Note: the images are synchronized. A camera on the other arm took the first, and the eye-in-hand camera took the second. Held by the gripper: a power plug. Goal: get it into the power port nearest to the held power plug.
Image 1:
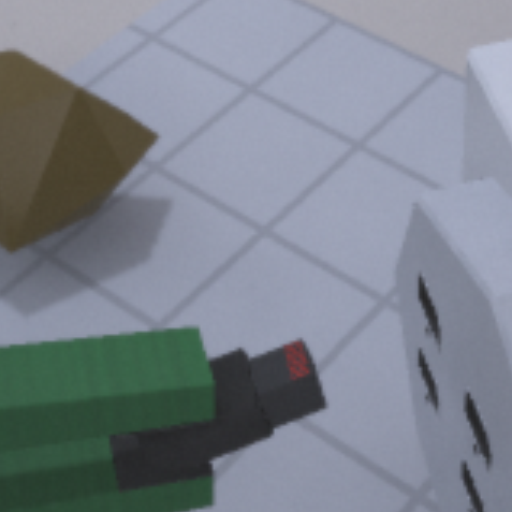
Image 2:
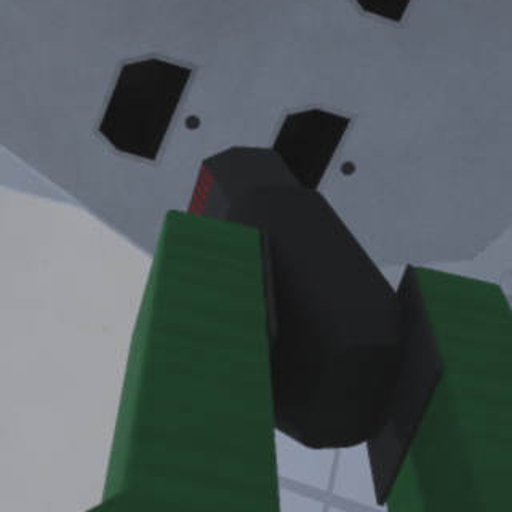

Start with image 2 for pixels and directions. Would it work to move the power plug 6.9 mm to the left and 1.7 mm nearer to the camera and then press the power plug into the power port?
No. Swing the power plug's tail end 10.2 degrees to the left and 6.8 degrees nearer to the camera, pivoting on its tip. Roll it 7.0 degrees clockwise, as seen from its tail end. Then make that move, and guide it straight in.
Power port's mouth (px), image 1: (428, 308)
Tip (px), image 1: (313, 369)
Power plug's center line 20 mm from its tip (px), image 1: (217, 407)
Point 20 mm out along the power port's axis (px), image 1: (329, 333)
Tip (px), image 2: (224, 196)
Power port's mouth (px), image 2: (142, 107)
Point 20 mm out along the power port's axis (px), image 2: (159, 181)
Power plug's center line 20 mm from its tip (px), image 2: (291, 300)
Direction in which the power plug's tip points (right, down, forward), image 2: [-0.33, -0.58, 0.75]
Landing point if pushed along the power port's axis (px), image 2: (195, 104)
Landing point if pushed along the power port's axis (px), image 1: (432, 339)
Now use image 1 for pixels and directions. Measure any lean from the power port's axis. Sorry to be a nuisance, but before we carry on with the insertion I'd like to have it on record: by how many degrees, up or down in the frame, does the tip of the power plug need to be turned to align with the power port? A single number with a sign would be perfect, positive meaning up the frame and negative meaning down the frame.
-7.5°
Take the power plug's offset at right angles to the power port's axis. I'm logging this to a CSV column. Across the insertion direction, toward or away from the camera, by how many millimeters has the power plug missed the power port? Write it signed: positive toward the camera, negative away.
-3.9
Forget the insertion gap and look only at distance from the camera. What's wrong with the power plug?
Too far from the camera.
